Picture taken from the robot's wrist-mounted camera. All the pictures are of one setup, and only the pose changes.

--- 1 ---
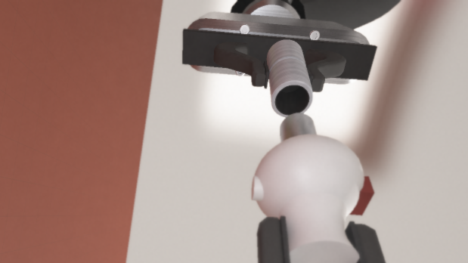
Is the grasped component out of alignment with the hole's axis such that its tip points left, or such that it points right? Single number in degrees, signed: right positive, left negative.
0.0
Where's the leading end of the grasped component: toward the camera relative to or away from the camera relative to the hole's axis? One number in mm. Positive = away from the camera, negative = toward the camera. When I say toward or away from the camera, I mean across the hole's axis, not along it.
0.0
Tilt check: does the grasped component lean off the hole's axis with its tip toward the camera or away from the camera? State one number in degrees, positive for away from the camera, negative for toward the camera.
0.0

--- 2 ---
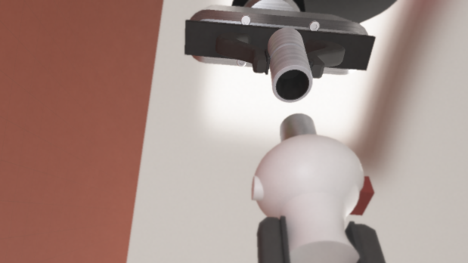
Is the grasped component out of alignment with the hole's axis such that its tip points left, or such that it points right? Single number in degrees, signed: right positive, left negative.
0.0
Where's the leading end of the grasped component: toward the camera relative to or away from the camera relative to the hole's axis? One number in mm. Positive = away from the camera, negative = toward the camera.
1.4
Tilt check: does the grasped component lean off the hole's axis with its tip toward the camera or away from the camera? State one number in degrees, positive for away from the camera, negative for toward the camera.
0.0
